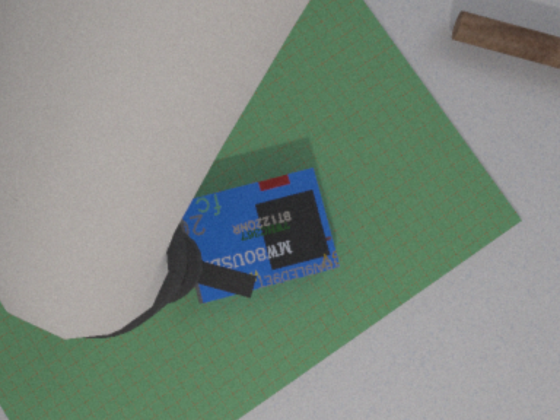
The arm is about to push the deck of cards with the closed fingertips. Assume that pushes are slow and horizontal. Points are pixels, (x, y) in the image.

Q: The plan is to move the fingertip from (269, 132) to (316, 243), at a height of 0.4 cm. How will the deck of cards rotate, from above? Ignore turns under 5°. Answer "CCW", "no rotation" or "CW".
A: CW
